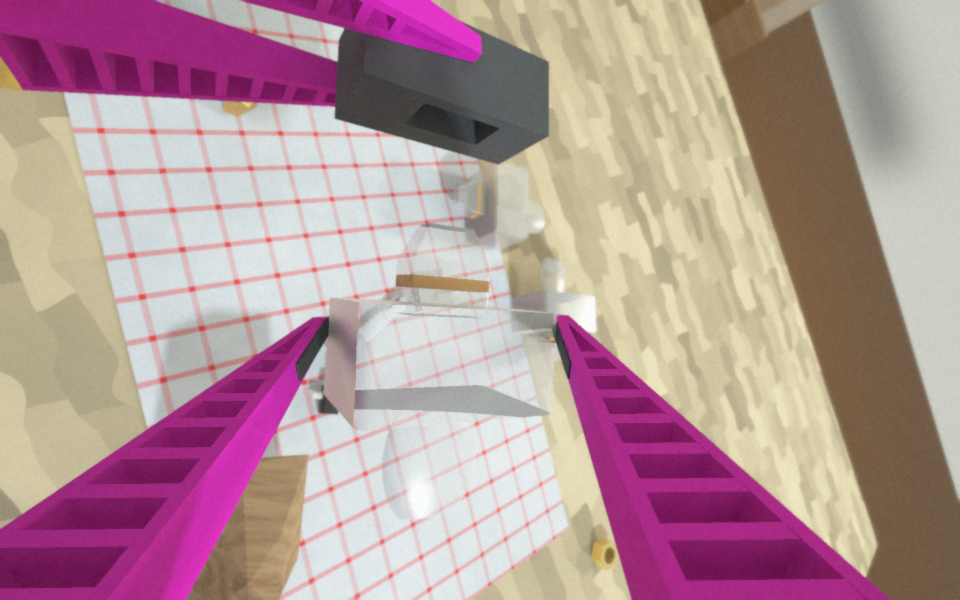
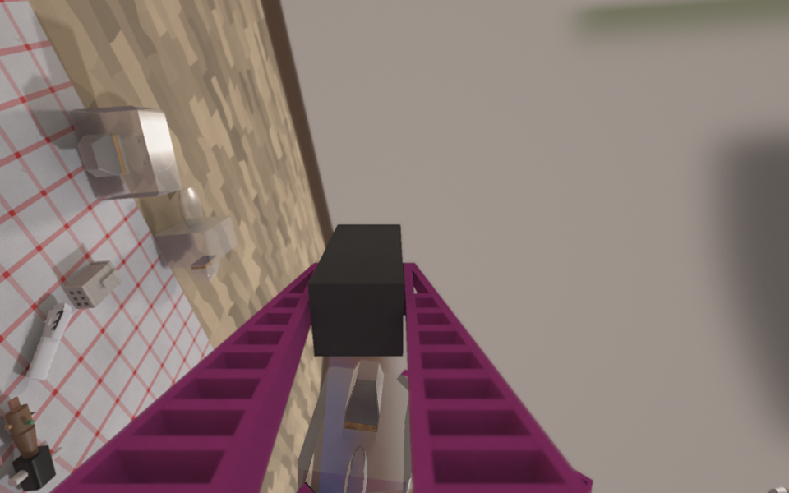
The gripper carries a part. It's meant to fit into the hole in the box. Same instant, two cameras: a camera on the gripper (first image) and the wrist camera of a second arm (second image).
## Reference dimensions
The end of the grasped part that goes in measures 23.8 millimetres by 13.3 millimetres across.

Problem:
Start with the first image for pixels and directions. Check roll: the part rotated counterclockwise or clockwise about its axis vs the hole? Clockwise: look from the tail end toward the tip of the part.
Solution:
Counterclockwise
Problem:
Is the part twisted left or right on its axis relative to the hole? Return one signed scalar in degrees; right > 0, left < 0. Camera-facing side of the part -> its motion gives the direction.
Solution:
-2.6
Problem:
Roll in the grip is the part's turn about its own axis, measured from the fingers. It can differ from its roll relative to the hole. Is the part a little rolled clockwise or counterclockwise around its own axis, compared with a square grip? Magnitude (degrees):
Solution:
Clockwise, 29.2°
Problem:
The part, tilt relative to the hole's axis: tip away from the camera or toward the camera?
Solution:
Toward
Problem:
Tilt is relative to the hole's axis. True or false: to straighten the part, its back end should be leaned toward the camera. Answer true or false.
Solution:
true
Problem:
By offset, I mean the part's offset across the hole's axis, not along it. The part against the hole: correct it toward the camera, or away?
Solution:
toward the camera
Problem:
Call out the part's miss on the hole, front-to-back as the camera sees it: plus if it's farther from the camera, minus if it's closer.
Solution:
+2.1 mm
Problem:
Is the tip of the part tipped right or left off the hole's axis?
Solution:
Right
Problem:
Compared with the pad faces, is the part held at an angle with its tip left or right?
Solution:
Right
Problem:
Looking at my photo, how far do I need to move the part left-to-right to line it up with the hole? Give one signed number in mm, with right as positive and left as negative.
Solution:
+1.0 mm
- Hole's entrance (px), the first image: (452, 126)
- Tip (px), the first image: (446, 227)
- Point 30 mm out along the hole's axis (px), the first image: (449, 228)
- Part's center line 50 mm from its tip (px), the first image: (434, 402)
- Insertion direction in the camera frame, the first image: [0.02, -0.99, 0.10]
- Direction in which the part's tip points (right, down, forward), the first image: [0.07, -1.00, 0.00]
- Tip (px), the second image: (367, 372)
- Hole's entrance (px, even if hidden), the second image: (372, 306)
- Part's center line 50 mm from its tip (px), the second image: (357, 463)
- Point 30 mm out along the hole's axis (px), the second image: (373, 373)
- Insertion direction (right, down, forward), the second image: [0.00, -0.94, -0.34]
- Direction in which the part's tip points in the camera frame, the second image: [0.11, -0.93, -0.36]
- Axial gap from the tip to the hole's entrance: 0.0292 m
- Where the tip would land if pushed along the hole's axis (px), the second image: (365, 306)
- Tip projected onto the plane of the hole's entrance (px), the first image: (449, 129)
